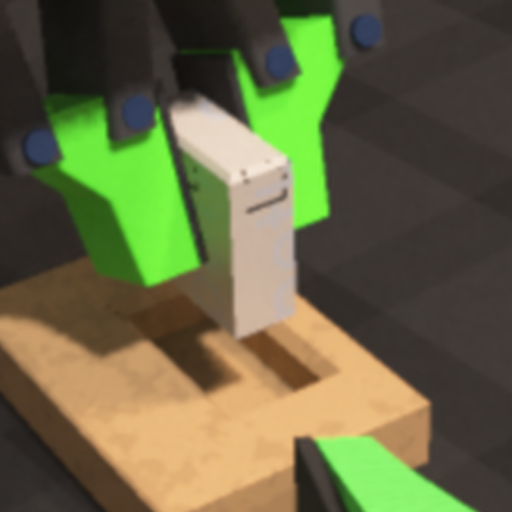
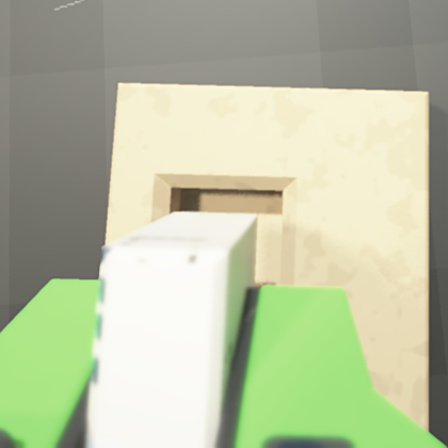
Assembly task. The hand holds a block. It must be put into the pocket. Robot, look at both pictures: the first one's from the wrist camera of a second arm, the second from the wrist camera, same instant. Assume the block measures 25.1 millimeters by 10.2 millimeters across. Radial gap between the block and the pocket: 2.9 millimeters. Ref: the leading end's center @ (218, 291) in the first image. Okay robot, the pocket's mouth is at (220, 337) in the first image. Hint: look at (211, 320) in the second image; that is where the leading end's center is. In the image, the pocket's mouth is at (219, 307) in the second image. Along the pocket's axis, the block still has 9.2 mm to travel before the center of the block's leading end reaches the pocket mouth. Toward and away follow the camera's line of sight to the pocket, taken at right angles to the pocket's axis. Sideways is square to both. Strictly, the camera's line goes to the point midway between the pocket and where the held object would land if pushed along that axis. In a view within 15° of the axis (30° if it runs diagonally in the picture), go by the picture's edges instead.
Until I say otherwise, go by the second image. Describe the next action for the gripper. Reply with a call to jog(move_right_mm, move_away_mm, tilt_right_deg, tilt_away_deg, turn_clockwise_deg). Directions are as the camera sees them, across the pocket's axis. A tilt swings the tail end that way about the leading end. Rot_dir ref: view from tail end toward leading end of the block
jog(0.0, 1.0, 0, 0, 0)
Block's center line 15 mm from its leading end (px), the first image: (214, 205)
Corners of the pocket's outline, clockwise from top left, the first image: (123, 306), (209, 272), (323, 369), (232, 409)
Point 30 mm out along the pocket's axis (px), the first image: (212, 167)
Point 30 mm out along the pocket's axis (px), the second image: (164, 398)
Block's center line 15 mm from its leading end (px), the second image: (185, 364)
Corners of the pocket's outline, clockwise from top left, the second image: (167, 188), (282, 191), (273, 434), (151, 431)
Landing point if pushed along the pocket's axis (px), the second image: (223, 301)
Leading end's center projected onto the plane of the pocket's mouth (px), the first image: (220, 341)
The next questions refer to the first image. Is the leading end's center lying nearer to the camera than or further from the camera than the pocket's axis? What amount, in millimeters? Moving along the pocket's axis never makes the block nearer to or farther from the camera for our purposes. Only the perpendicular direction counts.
1.0 mm nearer
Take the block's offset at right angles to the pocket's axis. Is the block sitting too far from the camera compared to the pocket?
No
